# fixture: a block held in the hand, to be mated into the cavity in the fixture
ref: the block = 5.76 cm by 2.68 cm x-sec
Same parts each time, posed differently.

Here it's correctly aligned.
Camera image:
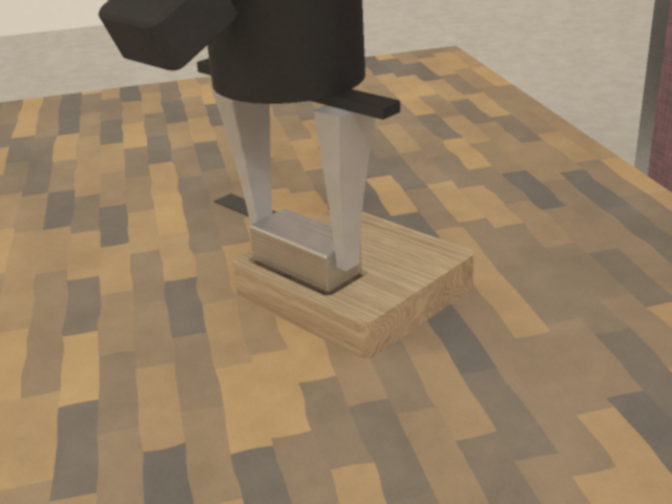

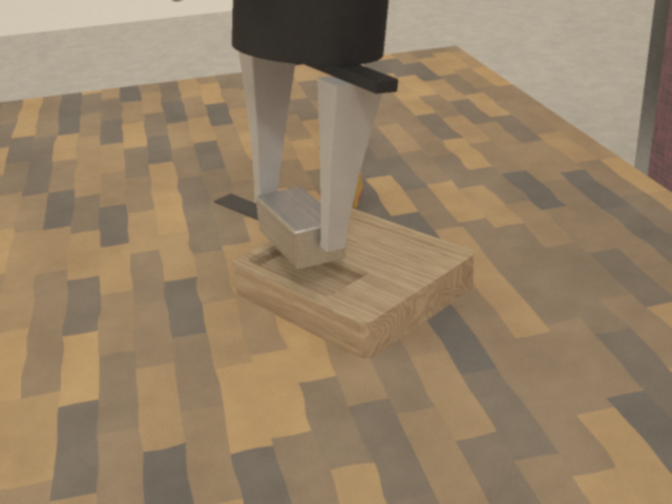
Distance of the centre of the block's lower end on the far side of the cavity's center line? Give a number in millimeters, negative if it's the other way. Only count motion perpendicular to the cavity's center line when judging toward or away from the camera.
2.4
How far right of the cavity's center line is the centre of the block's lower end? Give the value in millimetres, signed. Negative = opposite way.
-2.1
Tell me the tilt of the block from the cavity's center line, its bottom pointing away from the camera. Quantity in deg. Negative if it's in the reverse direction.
-3.2
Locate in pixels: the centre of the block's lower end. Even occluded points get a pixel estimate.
x=300, y=244
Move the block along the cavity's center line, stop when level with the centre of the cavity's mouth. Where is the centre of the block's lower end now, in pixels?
x=302, y=264

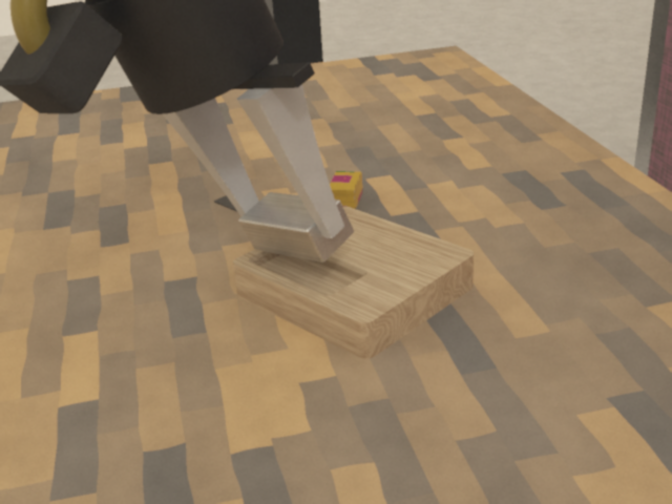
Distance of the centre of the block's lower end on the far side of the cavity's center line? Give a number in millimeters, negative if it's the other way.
7.0
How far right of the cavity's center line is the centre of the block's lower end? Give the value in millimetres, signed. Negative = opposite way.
-0.6
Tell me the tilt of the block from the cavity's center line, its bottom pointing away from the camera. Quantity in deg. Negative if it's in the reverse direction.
2.5
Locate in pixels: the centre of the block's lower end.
x=303, y=241
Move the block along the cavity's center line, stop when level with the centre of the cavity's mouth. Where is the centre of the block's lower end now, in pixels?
x=304, y=259

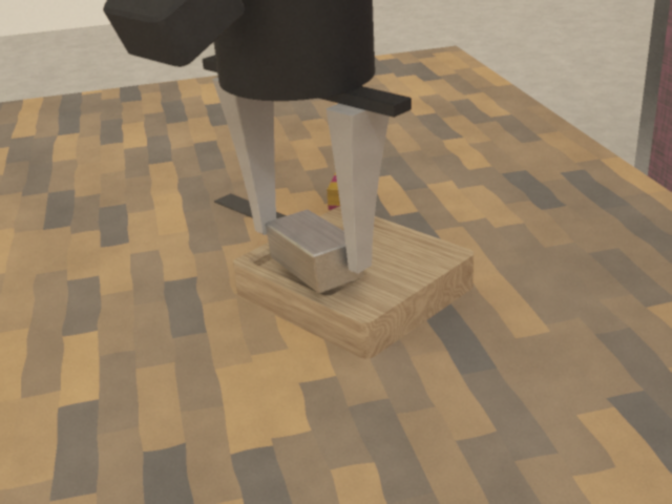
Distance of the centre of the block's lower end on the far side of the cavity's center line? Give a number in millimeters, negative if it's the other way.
-8.6
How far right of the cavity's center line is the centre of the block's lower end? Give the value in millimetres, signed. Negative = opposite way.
4.8
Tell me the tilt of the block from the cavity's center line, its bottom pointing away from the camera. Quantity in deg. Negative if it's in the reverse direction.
-4.4
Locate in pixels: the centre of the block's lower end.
x=315, y=267
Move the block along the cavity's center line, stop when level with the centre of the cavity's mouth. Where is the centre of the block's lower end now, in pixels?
x=316, y=273

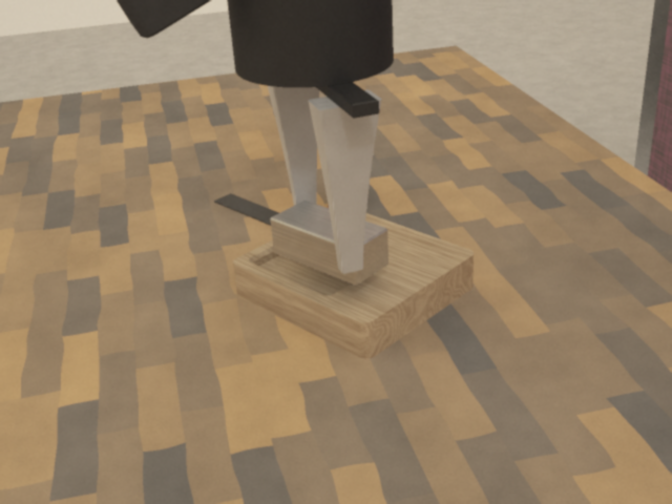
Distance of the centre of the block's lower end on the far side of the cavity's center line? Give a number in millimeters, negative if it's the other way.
-11.5
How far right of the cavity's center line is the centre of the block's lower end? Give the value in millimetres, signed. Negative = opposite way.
12.6
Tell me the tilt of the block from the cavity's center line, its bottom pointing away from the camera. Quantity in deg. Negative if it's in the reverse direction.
0.5
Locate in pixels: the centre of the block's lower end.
x=330, y=258
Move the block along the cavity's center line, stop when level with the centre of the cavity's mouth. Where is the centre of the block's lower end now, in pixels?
x=331, y=274

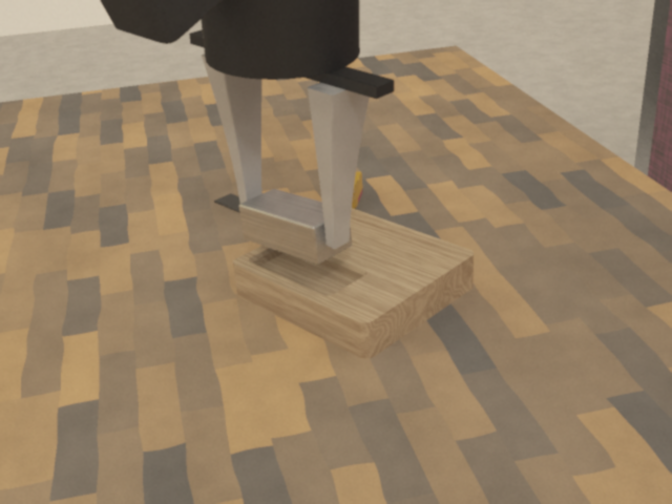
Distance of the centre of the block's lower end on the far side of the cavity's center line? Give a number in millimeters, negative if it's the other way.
5.6
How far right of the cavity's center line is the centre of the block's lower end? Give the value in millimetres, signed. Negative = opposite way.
-4.0
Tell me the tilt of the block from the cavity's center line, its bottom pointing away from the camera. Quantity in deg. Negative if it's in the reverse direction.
-2.9
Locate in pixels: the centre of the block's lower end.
x=297, y=242
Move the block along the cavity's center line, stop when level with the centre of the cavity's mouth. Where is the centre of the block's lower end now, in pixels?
x=298, y=261

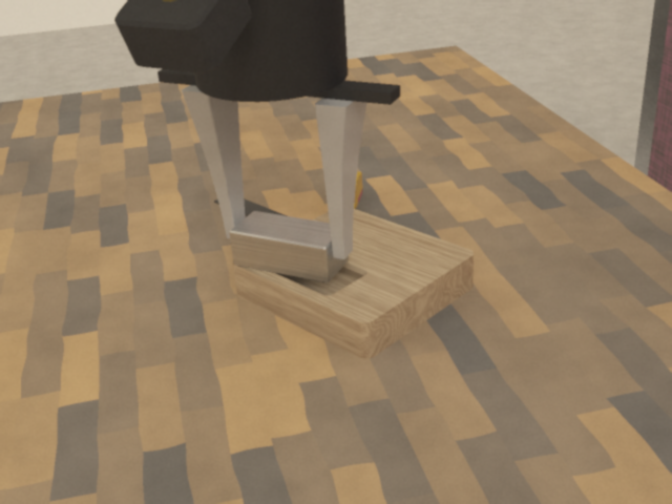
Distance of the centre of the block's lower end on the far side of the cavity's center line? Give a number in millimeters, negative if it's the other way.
4.7
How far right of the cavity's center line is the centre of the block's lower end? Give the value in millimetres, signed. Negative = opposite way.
-8.1
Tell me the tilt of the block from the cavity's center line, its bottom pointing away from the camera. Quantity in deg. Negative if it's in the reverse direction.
0.0
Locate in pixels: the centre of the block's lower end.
x=291, y=262
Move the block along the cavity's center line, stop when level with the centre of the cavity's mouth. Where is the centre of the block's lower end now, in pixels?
x=291, y=263

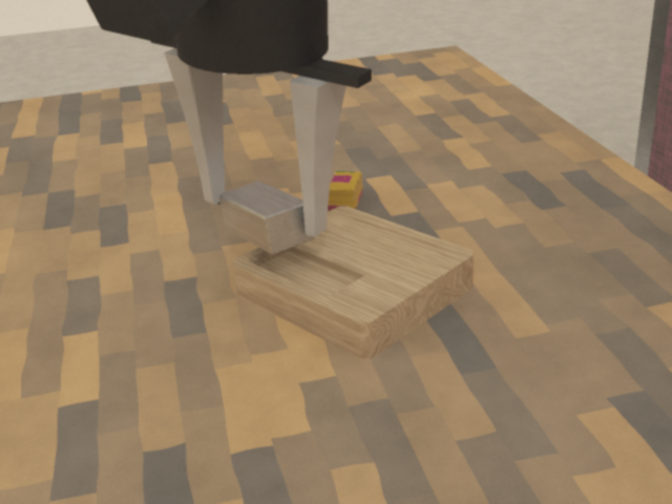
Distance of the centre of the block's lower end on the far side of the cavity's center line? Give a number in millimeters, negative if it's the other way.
18.4
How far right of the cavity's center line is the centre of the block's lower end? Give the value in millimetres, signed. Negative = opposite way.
-18.6
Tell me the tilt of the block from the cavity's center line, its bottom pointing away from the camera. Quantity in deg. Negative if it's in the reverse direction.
-5.9
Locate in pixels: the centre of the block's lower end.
x=268, y=233
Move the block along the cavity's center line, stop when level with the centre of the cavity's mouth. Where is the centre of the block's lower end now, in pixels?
x=271, y=253
